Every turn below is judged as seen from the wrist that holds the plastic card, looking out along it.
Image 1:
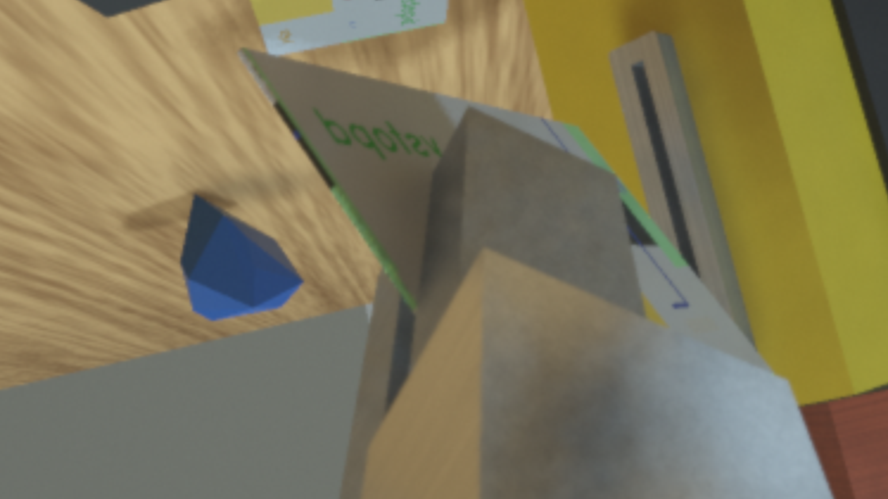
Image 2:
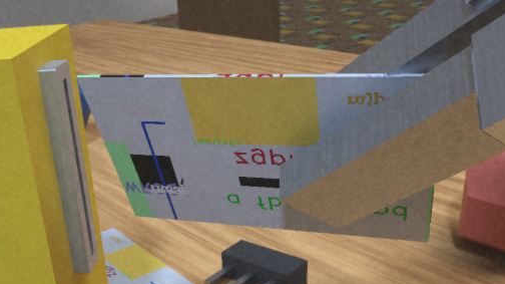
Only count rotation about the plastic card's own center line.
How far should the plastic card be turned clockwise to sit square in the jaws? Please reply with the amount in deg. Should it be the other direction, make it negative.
-12
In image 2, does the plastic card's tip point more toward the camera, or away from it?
Away
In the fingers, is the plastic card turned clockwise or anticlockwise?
Clockwise
